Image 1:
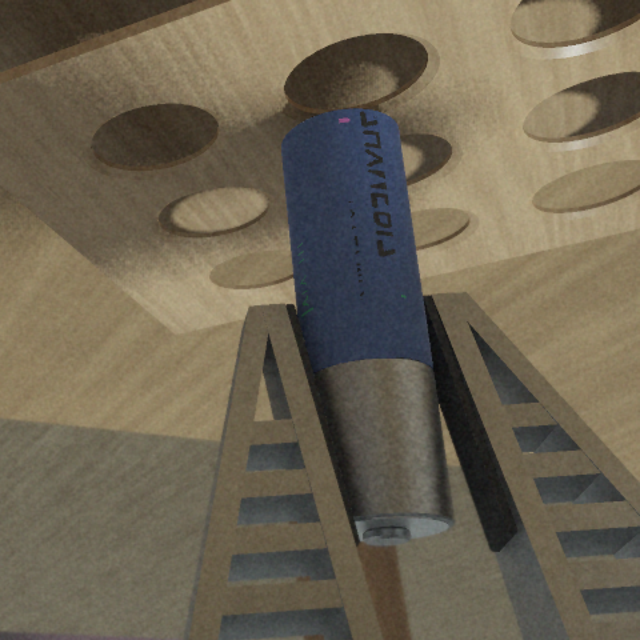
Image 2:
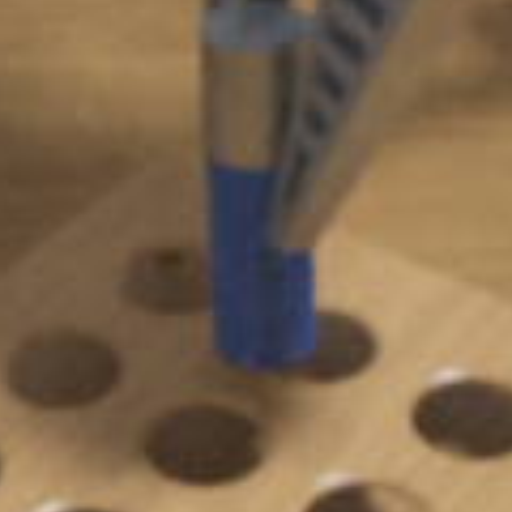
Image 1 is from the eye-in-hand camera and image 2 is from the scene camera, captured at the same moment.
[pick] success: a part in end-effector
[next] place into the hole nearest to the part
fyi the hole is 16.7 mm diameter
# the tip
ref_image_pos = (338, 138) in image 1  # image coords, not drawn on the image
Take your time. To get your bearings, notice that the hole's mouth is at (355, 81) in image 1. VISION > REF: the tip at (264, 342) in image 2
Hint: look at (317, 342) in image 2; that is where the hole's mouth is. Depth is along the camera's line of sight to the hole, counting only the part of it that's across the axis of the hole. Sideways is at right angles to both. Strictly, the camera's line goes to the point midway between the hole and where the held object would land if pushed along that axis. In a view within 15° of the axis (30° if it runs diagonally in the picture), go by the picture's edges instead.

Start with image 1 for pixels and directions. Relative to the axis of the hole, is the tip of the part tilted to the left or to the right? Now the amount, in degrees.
Right, 3.2°

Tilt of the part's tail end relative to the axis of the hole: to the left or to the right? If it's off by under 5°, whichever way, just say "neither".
neither

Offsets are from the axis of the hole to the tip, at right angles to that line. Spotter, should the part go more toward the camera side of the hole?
Yes

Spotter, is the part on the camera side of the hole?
No

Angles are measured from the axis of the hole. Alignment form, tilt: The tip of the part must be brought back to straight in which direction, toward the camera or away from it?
The tip must be brought back 2.8° toward the camera.

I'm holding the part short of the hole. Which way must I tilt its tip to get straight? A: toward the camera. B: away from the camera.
A
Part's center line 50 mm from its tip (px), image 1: (386, 530)
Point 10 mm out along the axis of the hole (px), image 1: (370, 154)
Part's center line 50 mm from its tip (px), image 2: (255, 22)
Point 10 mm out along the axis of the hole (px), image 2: (317, 286)
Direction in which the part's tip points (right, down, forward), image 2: [0.07, 0.85, 0.53]
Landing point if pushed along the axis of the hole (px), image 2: (264, 357)
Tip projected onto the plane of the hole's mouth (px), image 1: (335, 118)

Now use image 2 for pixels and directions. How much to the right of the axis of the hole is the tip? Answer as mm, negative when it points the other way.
-7.4

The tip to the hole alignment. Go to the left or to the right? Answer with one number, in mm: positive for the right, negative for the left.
+7.4
